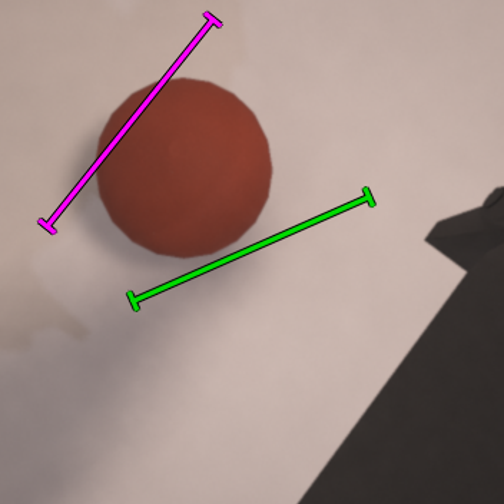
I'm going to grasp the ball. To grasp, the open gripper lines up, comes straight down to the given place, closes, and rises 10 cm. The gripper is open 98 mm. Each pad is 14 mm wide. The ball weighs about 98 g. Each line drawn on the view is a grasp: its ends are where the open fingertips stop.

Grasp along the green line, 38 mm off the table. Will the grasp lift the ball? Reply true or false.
false
